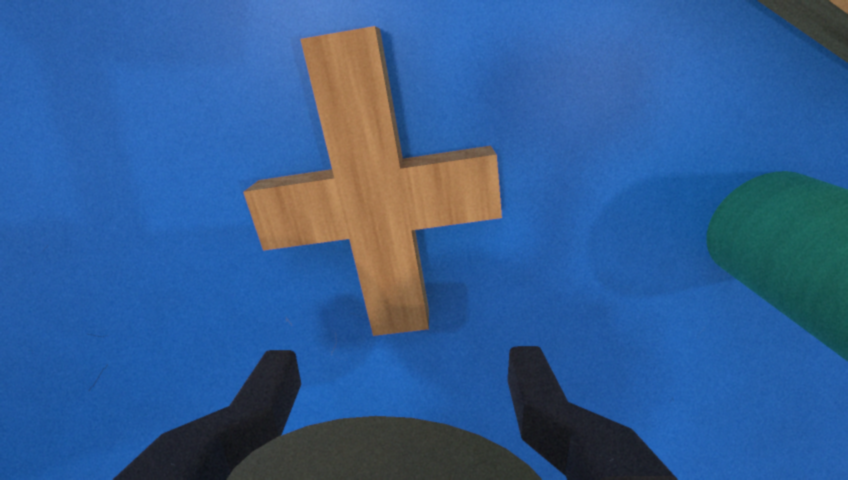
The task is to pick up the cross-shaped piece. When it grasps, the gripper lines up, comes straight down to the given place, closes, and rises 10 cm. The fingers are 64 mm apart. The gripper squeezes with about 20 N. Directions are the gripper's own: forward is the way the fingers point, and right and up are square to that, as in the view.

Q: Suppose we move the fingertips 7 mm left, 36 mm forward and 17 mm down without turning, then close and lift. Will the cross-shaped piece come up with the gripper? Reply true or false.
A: false

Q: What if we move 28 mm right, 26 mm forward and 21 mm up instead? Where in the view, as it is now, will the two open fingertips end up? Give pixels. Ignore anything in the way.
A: (391, 267) and (580, 264)

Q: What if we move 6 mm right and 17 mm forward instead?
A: (329, 334) and (515, 331)

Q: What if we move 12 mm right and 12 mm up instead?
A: (332, 336) and (551, 333)
